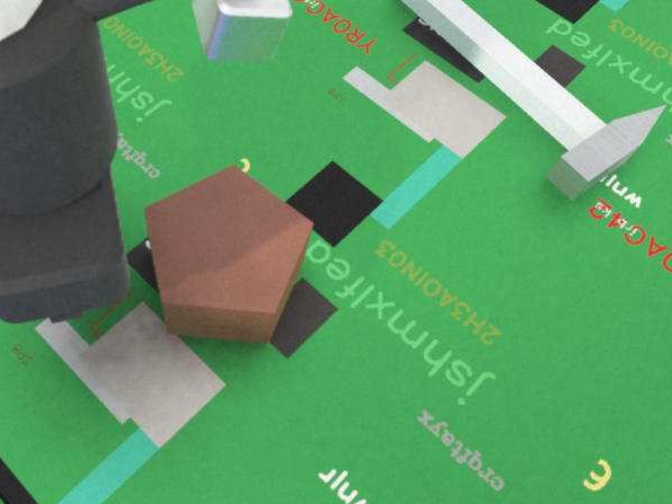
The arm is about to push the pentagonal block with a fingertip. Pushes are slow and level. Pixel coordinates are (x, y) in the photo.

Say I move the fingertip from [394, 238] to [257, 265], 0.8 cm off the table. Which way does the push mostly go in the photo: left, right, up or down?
left

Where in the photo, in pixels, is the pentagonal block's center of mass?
[225, 258]

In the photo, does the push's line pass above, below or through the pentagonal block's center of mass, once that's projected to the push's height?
Through it

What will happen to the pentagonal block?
It slides along with almost no turn.
